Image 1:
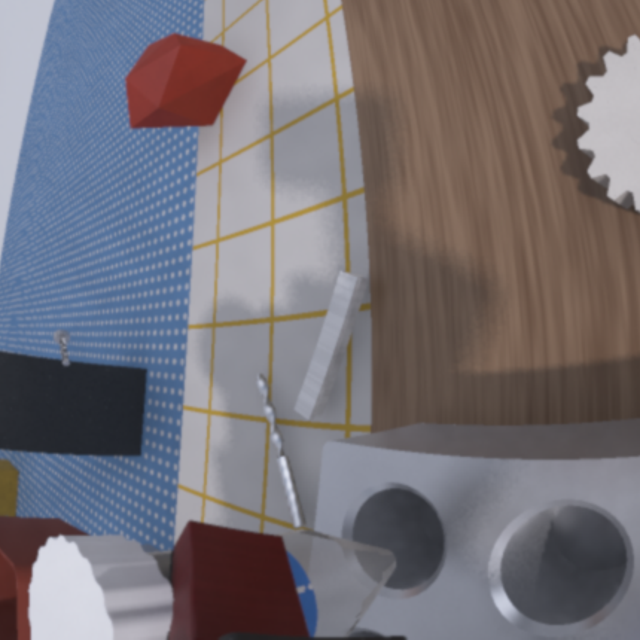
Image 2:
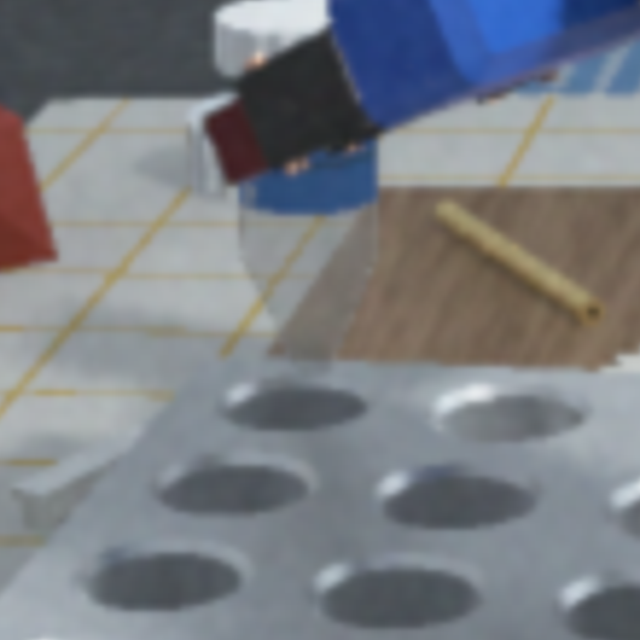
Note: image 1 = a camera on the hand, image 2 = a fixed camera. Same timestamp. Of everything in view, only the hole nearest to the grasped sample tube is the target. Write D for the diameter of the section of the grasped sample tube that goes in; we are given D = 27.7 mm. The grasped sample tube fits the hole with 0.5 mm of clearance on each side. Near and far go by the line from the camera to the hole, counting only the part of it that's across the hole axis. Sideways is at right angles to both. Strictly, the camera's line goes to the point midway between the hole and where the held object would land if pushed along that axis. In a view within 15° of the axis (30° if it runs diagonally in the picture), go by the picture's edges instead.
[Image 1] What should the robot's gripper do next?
Tilt the grasped sample tube's tail end 3 degrees away from the camera, pivoting on its leading end. Shift the grasped sample tube 4.2 mm up in the image and 2.7 mm away from the camera. Then push it straight in.

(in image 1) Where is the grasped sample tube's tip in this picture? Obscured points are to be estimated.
(383, 561)

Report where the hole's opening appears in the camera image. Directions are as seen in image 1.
(390, 542)

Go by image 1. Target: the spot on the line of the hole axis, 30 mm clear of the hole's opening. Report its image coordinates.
(300, 574)

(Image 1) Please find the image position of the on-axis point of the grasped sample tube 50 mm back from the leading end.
(201, 617)

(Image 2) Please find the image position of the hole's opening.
(296, 402)

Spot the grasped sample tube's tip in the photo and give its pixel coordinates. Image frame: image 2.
(312, 370)

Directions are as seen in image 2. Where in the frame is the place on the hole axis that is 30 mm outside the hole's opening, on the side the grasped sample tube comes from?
(286, 263)

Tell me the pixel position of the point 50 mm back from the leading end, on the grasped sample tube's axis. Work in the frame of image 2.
(306, 132)

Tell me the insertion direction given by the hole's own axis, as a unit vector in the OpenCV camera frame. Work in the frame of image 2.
[0.10, 0.95, 0.29]

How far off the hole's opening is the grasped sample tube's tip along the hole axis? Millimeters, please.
7.9 mm

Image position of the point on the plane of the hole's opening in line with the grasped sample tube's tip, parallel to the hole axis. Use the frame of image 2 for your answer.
(315, 406)

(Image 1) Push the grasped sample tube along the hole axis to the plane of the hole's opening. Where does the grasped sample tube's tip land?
(404, 552)
